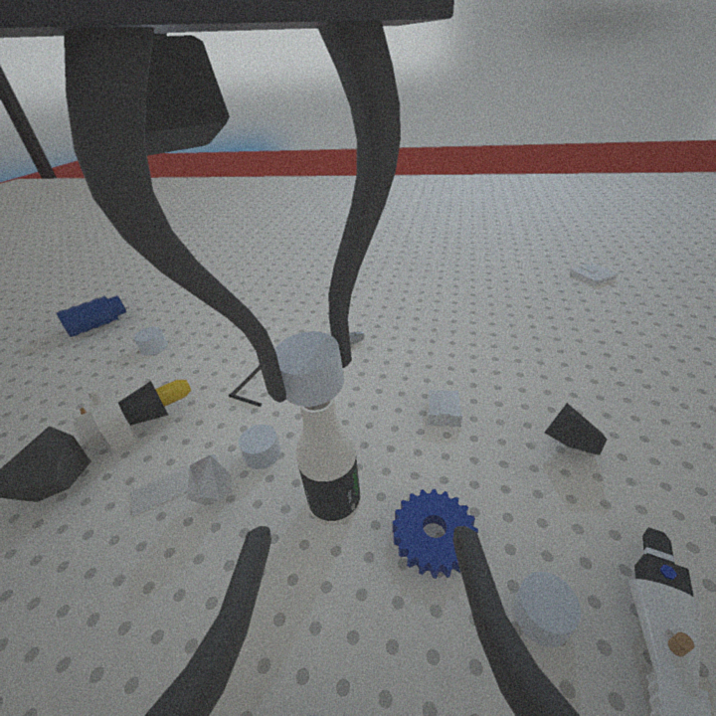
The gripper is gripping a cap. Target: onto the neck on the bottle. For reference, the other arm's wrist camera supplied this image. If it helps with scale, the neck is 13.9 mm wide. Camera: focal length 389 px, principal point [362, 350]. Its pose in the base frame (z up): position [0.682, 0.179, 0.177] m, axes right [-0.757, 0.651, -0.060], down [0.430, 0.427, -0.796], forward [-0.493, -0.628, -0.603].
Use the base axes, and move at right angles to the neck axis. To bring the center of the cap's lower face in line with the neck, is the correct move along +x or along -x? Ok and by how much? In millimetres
-x, 8 mm
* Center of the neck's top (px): [316, 400]
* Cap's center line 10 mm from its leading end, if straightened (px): [308, 359]

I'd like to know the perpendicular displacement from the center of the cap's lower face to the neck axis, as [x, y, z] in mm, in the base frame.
[-7.7, -14.0, 0.0]
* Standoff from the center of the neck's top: 22 mm

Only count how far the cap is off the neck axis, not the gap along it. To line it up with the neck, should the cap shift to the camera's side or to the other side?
the other side

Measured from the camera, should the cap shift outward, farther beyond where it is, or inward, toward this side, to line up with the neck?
Outward

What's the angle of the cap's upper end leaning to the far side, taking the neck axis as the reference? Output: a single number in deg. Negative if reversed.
-1
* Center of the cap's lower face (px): [313, 383]
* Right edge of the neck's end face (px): [334, 396]
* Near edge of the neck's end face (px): [318, 412]
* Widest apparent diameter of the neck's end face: 36 px
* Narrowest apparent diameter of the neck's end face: 24 px
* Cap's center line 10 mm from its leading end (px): [307, 360]
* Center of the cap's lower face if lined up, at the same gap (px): [308, 354]

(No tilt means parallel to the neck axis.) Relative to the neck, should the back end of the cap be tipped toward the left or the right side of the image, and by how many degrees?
Toward the right side, 2 degrees

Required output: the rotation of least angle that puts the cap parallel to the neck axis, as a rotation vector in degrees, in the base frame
[0, -3, 0]
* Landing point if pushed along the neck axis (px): [321, 430]
